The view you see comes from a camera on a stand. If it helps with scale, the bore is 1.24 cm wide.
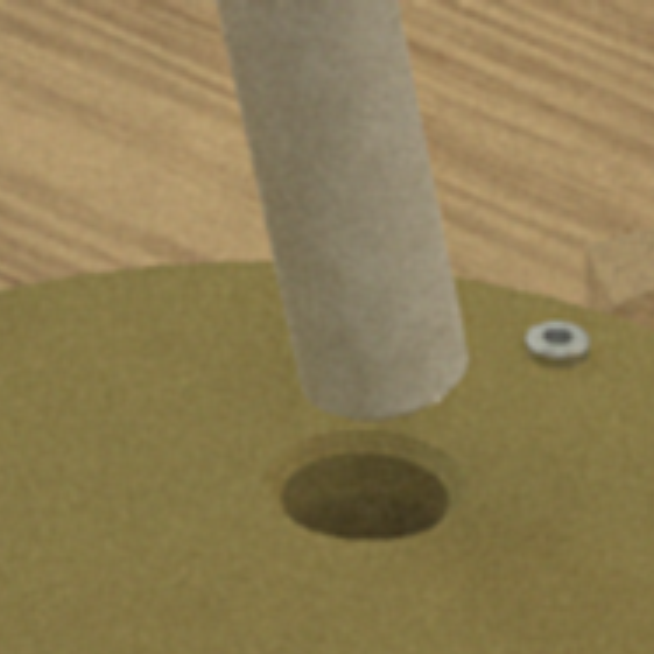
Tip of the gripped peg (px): (387,385)
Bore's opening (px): (365,484)
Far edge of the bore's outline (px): (366,438)
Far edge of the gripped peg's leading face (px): (388,349)
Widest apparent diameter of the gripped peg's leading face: 133 px
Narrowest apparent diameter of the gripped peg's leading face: 70 px
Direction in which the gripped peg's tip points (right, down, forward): [0.15, 0.73, 0.66]
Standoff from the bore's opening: 8.0 mm
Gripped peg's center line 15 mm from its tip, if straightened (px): (393,200)
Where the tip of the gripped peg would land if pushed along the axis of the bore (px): (384,479)

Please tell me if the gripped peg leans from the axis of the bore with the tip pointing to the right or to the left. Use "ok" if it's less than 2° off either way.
Right

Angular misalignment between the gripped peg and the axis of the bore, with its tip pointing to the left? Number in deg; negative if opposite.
-12
